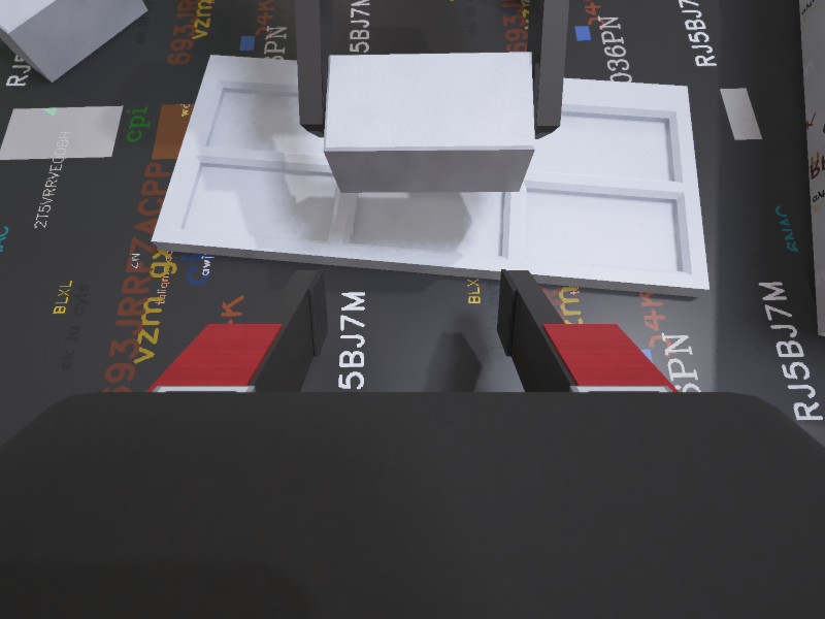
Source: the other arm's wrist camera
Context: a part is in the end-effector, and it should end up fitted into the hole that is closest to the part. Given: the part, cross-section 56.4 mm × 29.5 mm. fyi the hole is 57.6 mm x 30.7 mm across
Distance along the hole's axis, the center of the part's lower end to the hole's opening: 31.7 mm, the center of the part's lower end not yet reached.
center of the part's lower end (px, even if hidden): (429, 150)
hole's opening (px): (428, 211)
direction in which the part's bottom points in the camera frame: [0.04, 0.21, 0.98]
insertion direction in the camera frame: [0.02, 0.35, 0.94]
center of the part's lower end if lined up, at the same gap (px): (430, 159)

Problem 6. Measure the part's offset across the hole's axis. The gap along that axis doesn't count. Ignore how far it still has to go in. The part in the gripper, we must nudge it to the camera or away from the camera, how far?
To the camera, 3.2 mm.

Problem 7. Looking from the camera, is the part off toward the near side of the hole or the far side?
Far side

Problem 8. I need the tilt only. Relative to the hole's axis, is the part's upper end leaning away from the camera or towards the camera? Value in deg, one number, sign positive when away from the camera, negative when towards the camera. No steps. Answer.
-8.2

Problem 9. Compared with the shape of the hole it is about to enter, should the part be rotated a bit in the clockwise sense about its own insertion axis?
Yes

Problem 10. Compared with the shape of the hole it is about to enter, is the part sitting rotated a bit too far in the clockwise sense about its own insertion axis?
No
